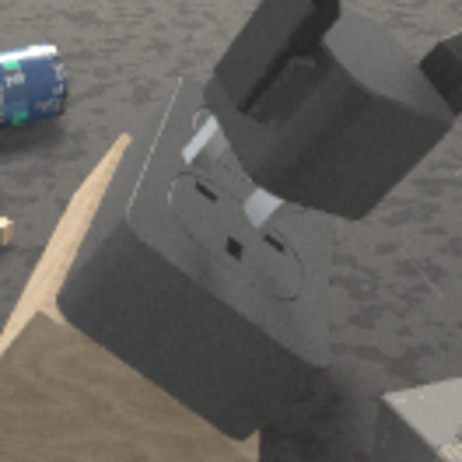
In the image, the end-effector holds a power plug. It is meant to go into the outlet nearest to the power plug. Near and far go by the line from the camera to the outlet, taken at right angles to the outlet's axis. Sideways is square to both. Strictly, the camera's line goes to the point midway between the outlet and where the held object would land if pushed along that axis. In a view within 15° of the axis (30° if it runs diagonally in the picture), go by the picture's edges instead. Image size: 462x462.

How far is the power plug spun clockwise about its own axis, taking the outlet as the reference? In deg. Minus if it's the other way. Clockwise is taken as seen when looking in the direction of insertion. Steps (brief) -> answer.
Across its tip, its midline runs from [223, 166] to [260, 233]
Matched to the outlet, that would run from [246, 178] to [235, 220]
So it's rolled about 37° counterclockwise
Answer: -37
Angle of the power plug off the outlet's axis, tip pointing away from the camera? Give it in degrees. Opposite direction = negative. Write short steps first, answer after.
If it were straight, the power plug would be seen about 68° from end-on
It's seen about 66° from end-on
Its rear end leans 68 - 66 = 2° toward the camera, so its tip points away from the camera
Answer: +2
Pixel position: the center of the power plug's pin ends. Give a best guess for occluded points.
[241, 199]
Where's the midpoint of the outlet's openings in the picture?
[237, 234]
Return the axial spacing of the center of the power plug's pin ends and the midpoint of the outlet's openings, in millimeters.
8.8 mm
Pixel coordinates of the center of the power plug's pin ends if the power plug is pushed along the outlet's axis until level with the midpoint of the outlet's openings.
[218, 224]
